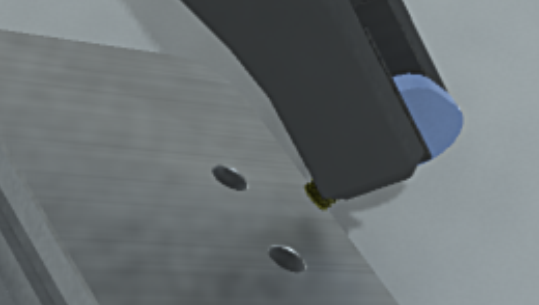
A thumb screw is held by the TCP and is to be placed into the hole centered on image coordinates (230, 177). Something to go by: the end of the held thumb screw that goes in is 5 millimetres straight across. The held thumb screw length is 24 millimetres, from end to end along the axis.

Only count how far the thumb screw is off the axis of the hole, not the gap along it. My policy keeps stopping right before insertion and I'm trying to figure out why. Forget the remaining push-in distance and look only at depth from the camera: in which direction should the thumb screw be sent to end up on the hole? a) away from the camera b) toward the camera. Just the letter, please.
b
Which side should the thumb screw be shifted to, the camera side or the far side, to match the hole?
The camera side, 2.5 mm.
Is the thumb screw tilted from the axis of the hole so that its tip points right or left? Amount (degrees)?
Left, 20 degrees
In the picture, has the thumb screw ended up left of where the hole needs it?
No
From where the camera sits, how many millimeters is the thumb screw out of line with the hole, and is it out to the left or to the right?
11.8 mm, to the right
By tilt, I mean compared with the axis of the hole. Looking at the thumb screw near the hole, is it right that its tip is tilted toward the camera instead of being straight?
Yes
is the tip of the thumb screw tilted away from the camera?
no
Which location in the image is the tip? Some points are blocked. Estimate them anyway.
[314, 198]
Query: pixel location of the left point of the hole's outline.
[213, 168]
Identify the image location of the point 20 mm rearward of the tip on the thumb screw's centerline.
[420, 110]
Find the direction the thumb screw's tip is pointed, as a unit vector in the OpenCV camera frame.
[-0.76, 0.62, 0.18]
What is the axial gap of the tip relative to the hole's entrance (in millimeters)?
2.4 mm
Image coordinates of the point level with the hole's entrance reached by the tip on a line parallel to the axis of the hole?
[307, 211]
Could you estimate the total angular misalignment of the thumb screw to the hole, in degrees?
22 degrees
